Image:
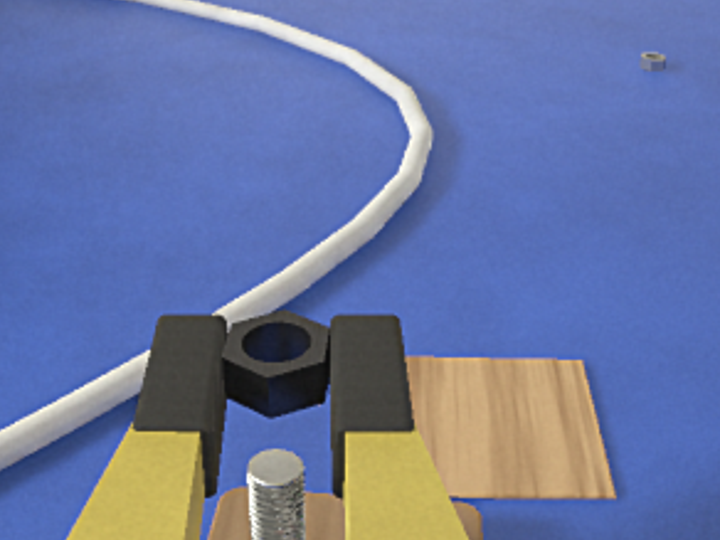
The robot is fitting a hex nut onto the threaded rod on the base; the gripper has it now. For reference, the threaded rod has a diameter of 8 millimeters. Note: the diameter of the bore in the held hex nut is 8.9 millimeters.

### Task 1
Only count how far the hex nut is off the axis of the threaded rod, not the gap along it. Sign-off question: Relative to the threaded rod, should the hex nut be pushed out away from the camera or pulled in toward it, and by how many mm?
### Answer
In toward the camera, 1.4 mm

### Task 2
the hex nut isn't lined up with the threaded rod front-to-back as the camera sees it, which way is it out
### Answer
back, away from the camera

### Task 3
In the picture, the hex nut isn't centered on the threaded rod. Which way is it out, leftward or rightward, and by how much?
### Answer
Rightward, 0.9 mm

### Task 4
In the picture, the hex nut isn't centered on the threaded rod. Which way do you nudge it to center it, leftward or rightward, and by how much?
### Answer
Leftward, 0.9 mm
